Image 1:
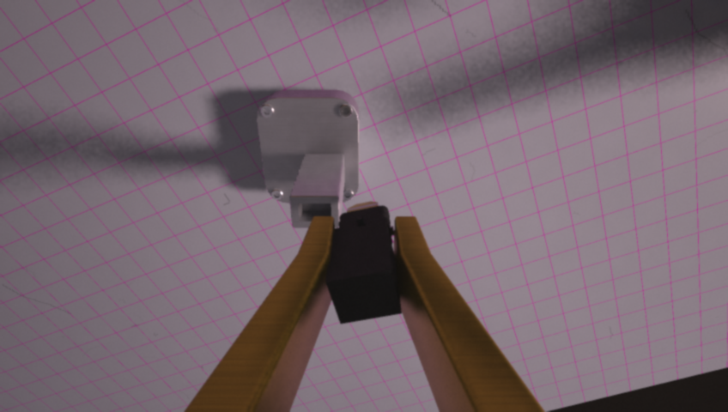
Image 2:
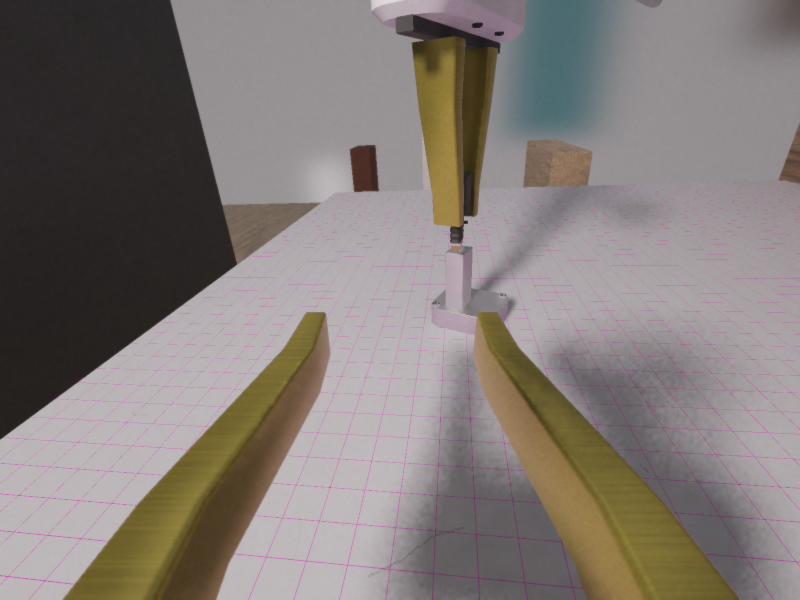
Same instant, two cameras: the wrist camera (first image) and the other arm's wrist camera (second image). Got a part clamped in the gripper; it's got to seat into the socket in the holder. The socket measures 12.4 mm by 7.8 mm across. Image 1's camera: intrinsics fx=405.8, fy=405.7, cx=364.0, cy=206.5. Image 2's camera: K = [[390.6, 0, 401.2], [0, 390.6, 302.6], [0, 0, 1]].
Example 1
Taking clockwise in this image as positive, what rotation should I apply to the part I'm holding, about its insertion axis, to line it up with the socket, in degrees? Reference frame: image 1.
+13°
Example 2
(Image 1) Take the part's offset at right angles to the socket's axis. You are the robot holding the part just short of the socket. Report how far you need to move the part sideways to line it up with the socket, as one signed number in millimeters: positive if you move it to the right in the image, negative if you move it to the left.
-17.8 mm
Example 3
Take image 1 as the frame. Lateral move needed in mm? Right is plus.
-17.8 mm
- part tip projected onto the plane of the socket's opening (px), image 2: (456, 259)
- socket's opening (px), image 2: (459, 249)
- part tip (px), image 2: (456, 251)
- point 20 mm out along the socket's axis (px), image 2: (459, 221)
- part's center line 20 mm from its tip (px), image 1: (364, 236)
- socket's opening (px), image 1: (315, 212)
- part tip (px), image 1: (364, 206)
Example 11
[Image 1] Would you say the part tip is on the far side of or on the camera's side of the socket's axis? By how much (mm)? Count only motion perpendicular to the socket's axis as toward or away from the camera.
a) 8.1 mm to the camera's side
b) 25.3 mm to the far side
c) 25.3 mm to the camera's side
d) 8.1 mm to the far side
a
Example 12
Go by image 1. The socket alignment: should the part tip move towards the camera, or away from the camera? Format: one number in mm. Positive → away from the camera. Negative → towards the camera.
8.1
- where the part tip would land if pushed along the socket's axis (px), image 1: (364, 198)
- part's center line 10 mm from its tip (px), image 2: (456, 236)
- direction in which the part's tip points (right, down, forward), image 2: [0.05, 0.89, 0.45]
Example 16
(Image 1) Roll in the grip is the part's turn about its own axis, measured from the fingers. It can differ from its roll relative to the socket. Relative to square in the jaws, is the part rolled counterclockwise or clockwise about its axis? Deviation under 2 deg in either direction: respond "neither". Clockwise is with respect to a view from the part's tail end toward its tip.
counterclockwise
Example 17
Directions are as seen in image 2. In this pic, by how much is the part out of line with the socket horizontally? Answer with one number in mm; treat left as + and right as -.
+1.7 mm
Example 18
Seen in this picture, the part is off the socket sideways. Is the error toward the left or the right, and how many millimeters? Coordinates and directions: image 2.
Toward the left, 1.7 mm
